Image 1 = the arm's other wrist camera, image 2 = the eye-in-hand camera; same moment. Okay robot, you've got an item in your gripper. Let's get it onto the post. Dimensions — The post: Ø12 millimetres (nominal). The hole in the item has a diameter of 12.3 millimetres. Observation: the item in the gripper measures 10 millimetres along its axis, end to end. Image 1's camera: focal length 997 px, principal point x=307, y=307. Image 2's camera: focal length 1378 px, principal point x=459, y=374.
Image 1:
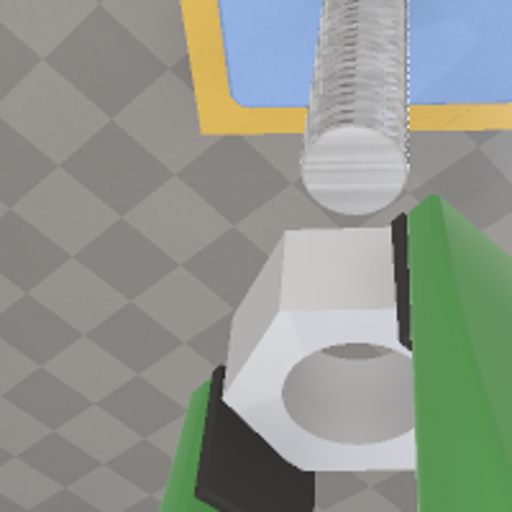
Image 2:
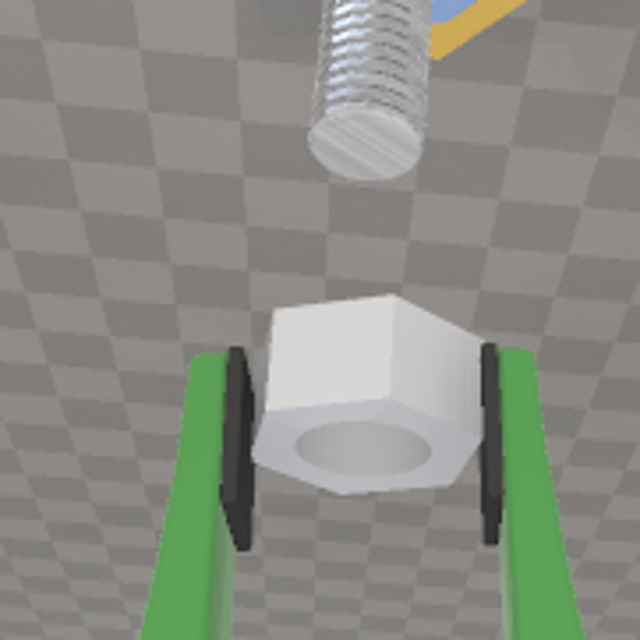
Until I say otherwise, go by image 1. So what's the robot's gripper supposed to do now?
Swing the item's back end 2 degrees left, pivoting on its leading end. Move the item 1 mm left and 2 mm away from the camera. Then push it straight on.
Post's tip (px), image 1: x=353, y=173
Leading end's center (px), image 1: x=357, y=311
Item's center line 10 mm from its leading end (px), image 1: x=357, y=394
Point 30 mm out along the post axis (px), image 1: x=340, y=372
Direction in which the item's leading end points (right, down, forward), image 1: [0.04, -0.68, 0.74]
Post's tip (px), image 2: x=365, y=148
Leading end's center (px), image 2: x=369, y=350
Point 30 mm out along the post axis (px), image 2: x=343, y=408
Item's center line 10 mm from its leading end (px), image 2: x=363, y=448
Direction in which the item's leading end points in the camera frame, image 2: [0.02, -0.89, 0.46]
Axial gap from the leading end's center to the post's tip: 24 mm
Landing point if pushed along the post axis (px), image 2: x=384, y=147
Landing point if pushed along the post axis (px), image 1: x=365, y=161
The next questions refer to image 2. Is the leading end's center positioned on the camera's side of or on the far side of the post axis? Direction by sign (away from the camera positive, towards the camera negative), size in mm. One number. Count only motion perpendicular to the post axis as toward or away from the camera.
0
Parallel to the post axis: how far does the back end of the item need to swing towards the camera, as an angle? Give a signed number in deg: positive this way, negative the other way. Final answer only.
2
